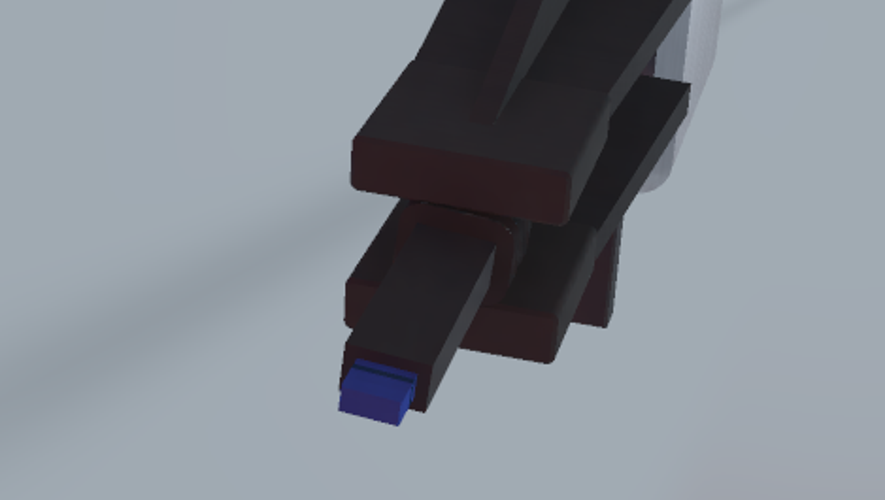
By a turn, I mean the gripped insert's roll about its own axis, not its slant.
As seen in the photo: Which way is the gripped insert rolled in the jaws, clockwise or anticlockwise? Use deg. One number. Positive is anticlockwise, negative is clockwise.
-5
